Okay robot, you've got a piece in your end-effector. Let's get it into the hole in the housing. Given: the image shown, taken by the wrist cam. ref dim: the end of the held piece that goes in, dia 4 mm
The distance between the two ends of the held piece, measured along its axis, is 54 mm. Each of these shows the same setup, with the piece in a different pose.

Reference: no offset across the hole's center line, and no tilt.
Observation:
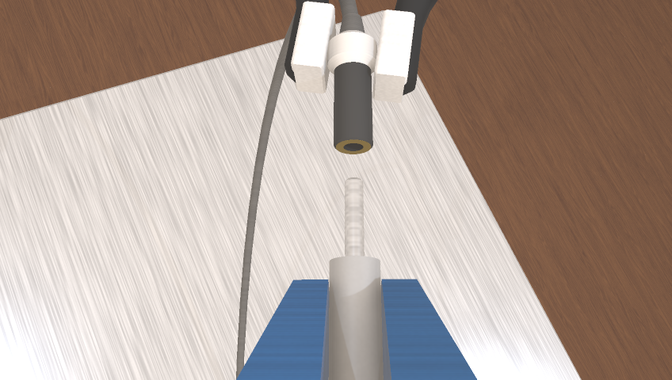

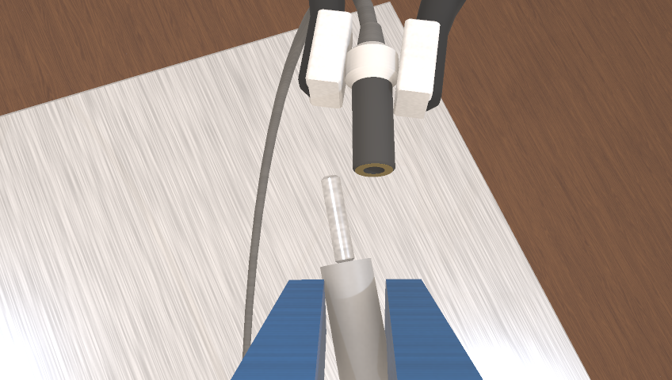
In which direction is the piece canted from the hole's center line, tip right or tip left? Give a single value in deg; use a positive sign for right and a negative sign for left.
-10

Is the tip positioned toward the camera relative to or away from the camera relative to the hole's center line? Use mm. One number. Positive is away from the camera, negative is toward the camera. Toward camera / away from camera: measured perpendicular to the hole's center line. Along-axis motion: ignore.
2.1

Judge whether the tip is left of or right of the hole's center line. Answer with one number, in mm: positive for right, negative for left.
-9.0

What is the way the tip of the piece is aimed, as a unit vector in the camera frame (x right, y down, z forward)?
[-0.18, -0.97, 0.16]

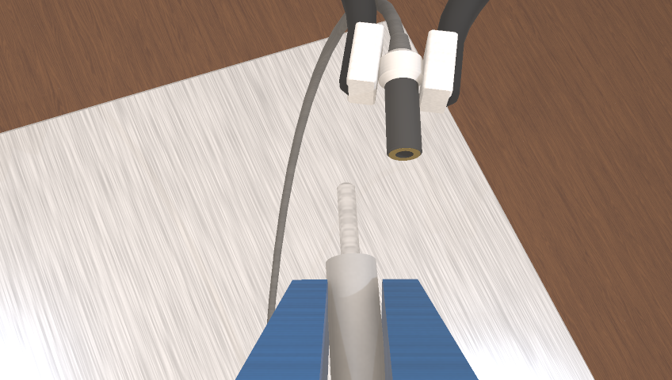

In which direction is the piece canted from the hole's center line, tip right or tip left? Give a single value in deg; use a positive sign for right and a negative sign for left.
-4

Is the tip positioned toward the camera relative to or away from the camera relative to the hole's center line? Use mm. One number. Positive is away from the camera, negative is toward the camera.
-10.8

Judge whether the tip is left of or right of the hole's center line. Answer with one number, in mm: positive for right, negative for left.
-13.8

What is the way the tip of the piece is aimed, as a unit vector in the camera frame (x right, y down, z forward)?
[-0.05, -0.89, 0.46]

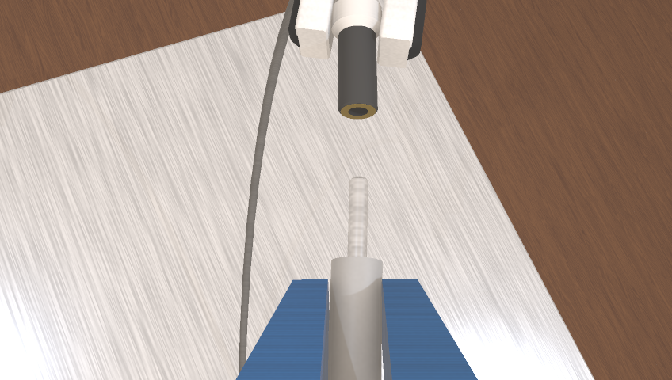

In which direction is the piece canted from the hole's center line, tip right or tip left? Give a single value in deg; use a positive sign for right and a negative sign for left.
2

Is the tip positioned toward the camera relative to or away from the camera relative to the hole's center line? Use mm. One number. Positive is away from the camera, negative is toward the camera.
1.4

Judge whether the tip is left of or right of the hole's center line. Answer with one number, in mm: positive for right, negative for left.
0.0

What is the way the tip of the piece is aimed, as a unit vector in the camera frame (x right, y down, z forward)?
[0.04, -0.95, 0.30]

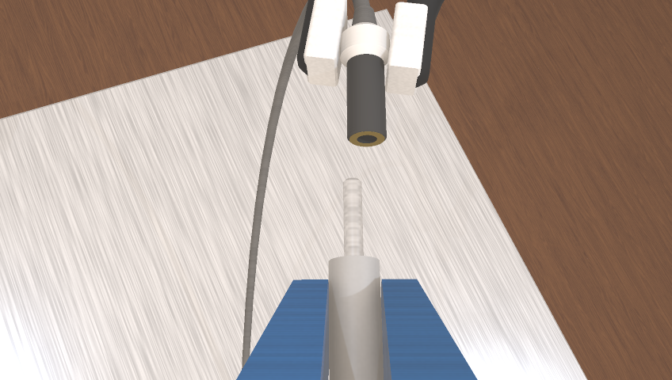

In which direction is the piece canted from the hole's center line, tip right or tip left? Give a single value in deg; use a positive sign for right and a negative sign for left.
-1

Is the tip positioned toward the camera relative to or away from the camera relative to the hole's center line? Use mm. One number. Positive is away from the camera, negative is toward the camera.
1.2

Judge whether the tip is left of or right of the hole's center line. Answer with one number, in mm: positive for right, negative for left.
-3.4

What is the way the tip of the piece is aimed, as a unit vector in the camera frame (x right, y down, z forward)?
[-0.01, -0.94, 0.35]
